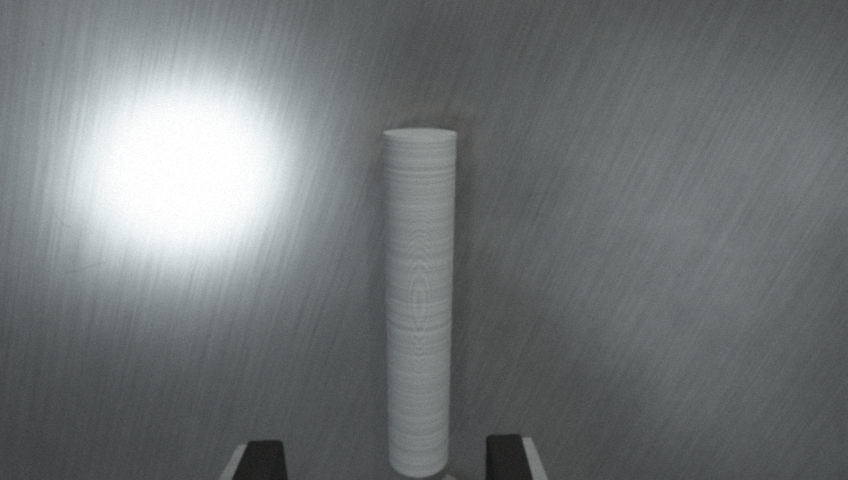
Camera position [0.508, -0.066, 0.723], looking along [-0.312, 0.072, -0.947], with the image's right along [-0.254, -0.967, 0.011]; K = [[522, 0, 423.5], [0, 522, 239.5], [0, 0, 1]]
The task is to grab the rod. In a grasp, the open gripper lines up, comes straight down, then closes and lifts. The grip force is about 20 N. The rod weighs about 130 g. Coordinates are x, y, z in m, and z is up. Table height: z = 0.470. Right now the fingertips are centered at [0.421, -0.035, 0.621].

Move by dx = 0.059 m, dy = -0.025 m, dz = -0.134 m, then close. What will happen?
It's held firmly, and lifts cleanly.

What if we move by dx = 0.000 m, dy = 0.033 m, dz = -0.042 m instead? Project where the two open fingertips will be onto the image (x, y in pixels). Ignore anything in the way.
[221, 392] and [370, 388]

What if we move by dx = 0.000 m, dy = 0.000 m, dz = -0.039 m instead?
[316, 376] and [470, 372]

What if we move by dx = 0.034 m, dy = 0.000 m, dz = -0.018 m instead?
[258, 309] and [447, 305]

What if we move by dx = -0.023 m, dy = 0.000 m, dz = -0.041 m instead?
[341, 430] and [486, 427]

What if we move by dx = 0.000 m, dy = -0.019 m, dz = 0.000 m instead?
[363, 449] and [563, 445]

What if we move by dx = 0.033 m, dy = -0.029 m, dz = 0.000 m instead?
[363, 321] and [583, 316]
